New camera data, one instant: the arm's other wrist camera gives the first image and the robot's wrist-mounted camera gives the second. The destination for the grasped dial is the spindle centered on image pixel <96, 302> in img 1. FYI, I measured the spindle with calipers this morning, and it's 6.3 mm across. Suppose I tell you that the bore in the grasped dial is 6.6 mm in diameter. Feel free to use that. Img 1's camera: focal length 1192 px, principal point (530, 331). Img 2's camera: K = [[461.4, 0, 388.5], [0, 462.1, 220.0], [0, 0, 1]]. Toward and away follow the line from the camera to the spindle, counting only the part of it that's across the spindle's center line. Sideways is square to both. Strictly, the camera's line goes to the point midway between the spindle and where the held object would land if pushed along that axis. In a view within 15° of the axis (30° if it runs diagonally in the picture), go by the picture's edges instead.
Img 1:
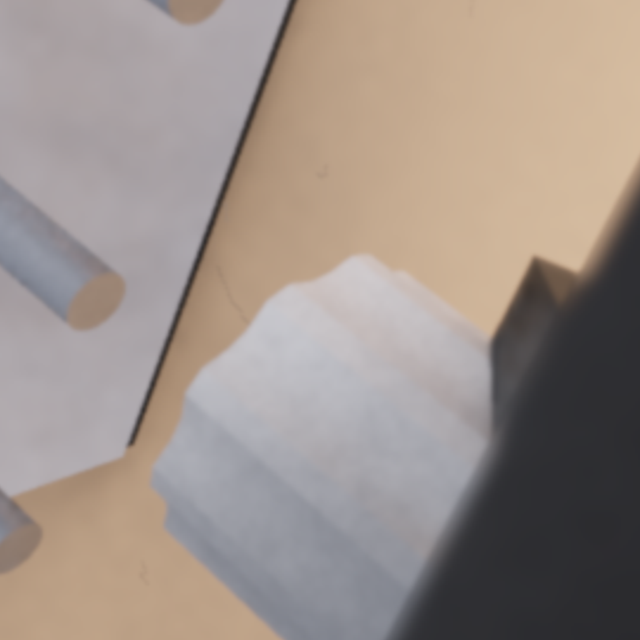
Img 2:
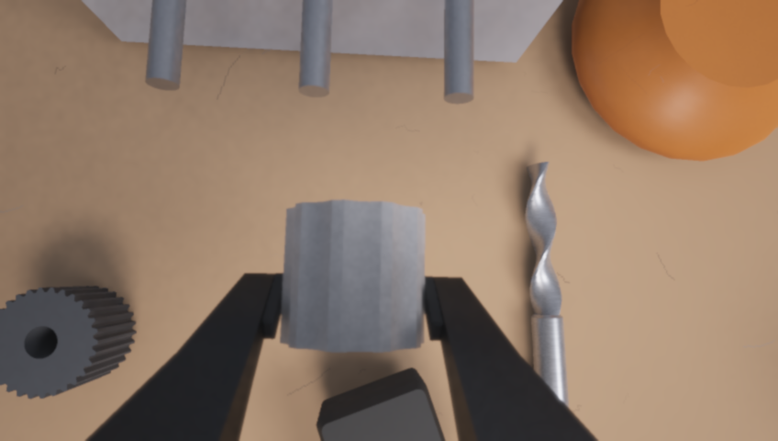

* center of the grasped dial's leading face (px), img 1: (291, 399)
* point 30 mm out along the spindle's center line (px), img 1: (334, 503)
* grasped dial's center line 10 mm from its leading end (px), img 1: (385, 479)
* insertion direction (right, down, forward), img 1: [-0.77, -0.56, 0.31]
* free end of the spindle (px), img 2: (314, 91)
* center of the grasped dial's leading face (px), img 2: (356, 212)
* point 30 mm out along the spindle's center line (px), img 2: (308, 235)
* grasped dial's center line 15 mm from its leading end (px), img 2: (354, 292)
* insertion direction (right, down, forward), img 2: [0.02, -0.99, 0.12]
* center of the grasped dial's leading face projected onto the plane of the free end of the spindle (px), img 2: (360, 82)
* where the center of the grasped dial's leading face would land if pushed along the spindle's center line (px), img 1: (71, 219)

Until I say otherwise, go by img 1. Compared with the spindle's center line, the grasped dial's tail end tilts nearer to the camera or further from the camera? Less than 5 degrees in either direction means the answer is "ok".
ok

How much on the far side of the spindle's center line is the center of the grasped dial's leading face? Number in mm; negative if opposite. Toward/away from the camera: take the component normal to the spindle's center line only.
-11

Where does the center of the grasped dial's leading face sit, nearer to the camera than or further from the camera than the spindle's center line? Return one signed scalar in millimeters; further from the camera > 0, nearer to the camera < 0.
-11

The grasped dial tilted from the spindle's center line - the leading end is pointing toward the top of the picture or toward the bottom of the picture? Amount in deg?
1 degree up

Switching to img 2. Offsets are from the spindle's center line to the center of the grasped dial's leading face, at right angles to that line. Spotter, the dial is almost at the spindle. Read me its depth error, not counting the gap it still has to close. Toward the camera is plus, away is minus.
+6 mm

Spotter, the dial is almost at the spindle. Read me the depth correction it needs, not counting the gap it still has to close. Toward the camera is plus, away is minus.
-6 mm
